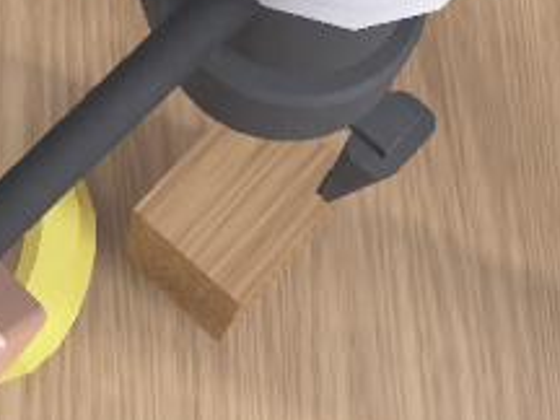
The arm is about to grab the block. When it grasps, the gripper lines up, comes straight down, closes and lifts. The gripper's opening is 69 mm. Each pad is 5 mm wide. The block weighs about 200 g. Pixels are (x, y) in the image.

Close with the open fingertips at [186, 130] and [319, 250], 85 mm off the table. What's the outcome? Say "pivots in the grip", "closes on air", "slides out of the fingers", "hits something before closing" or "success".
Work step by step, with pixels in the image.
Way in: clear.
Between the pads: nothing. They close 3 mm short of it.
Answer: closes on air
